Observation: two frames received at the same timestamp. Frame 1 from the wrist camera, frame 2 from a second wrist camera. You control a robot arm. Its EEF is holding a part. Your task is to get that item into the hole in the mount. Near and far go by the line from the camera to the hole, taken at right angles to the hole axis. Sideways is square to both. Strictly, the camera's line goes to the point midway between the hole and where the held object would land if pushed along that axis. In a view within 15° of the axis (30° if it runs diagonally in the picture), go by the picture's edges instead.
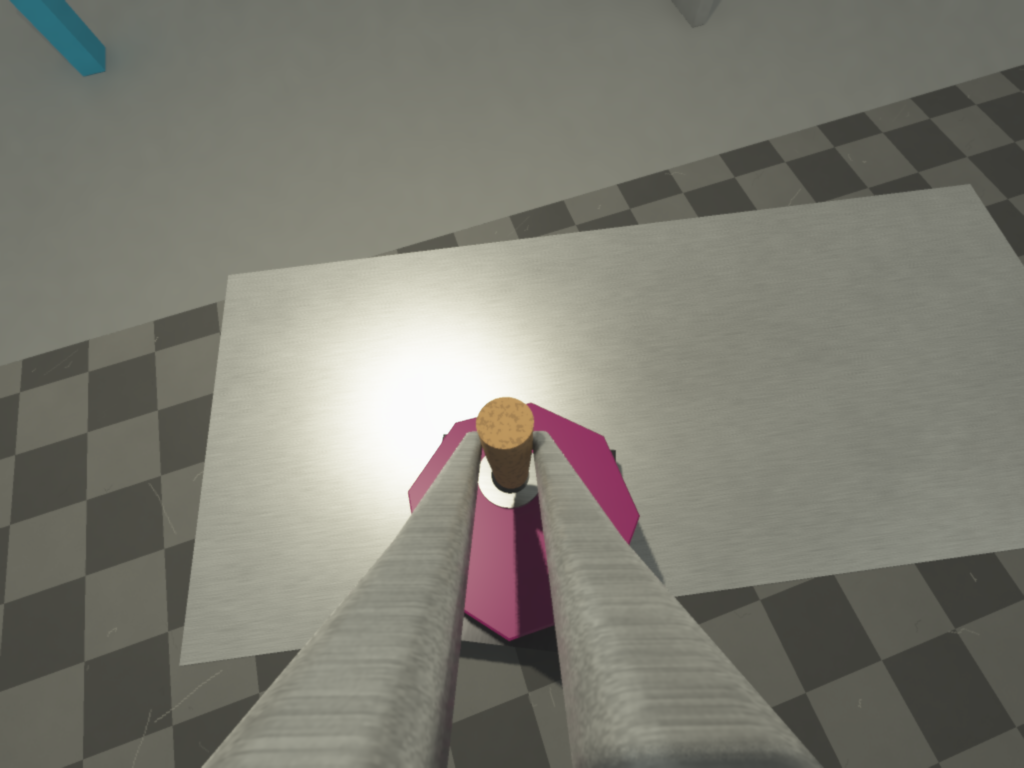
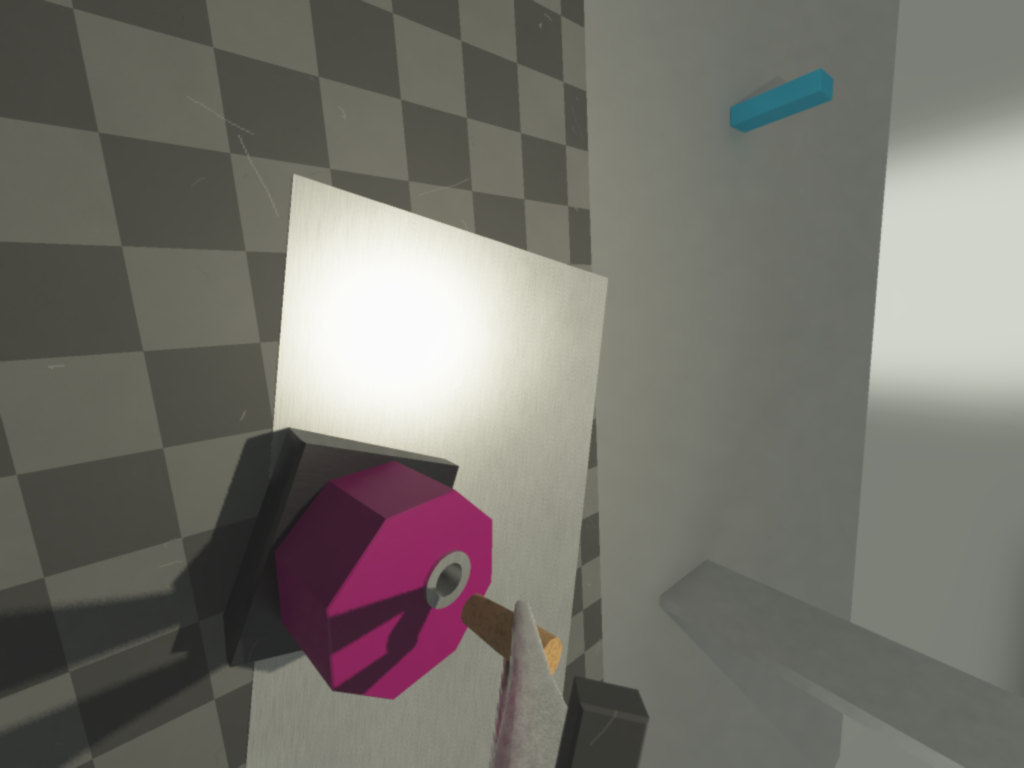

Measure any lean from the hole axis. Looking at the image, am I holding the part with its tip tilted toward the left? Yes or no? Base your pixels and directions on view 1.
No
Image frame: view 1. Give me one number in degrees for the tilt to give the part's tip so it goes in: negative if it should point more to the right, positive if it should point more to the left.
+2°
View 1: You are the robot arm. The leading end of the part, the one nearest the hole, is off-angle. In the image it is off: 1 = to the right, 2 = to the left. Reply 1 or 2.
1
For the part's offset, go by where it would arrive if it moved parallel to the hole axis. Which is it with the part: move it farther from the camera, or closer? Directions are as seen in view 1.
Move it farther from the camera, 6.8 mm.
